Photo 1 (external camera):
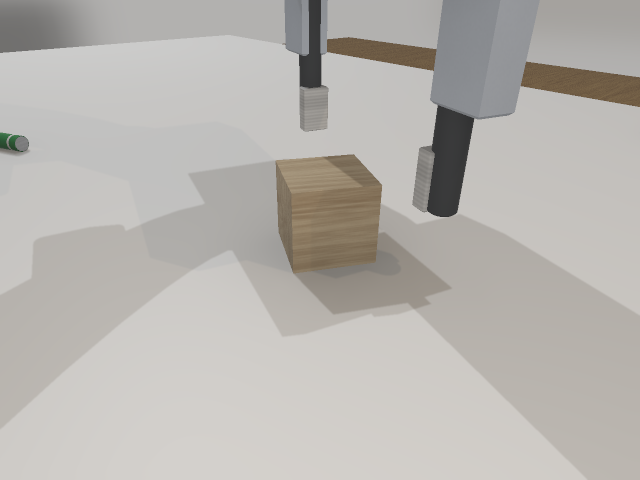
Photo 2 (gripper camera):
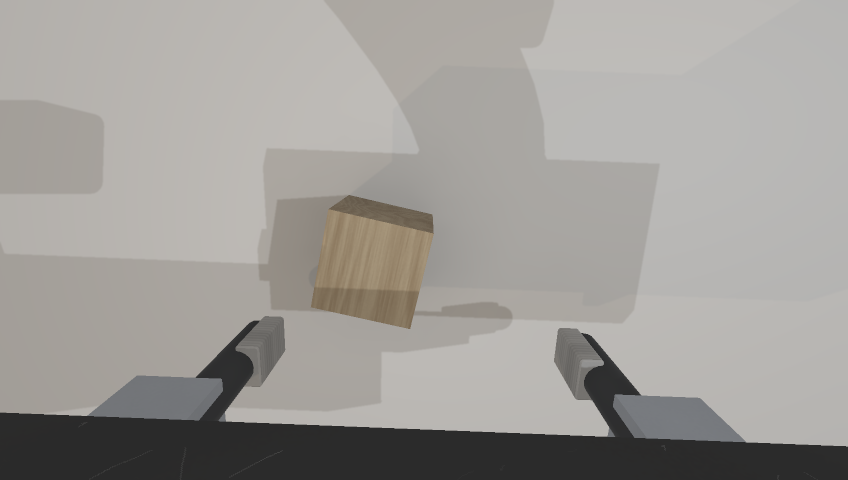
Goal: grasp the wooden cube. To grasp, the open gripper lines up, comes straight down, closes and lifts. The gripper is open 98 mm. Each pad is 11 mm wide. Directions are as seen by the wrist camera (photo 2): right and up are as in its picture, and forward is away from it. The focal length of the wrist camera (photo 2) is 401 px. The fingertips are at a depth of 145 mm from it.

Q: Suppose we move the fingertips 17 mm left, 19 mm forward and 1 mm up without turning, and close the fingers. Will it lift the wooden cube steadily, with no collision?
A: No
